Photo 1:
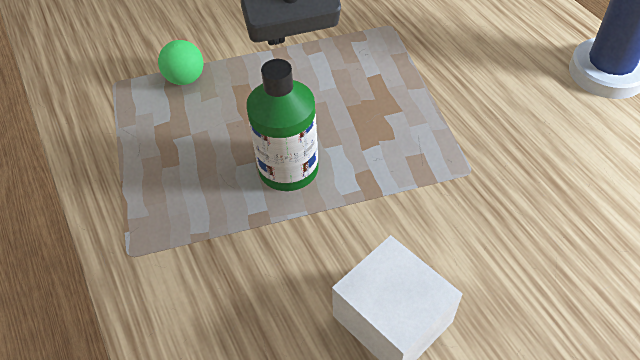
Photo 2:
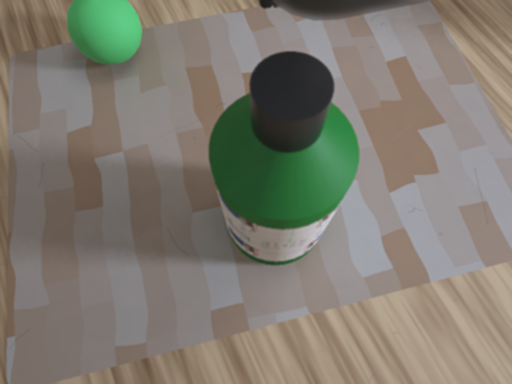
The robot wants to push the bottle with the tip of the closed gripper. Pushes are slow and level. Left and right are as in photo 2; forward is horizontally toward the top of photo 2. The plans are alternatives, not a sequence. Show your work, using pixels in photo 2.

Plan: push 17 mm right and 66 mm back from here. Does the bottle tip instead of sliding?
Center of mass: (278, 185)
Path: (276, 0) to (326, 133)
The push is 128 mm up, and the edge of the base is 33 mm past the center of mass.
Tipping takes table friction over about 0.3, and most tables have more.
Answer: Yes

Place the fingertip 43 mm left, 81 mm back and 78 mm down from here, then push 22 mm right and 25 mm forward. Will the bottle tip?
Center of mass: (278, 185)
Path: (194, 232) to (235, 189)
The push is 50 mm up, and the edge of the base is 33 mm past the center of mass.
Tipping takes table friction over about 0.7, and most tables have less.
Answer: No.

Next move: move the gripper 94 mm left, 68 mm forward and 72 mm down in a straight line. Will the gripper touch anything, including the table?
Path of the gripper's tip: (276, 0) to (131, 19)
Height above the table: 128 mm to 56 mm
Nothing is in the way.
Answer: No
